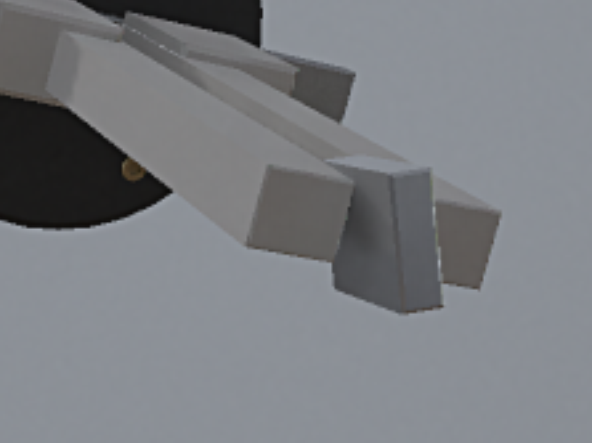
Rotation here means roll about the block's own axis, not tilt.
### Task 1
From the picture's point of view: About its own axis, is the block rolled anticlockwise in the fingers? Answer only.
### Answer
Yes
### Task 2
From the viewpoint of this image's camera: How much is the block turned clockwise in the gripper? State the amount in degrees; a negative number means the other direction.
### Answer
-18
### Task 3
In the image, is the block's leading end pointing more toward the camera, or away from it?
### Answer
Toward
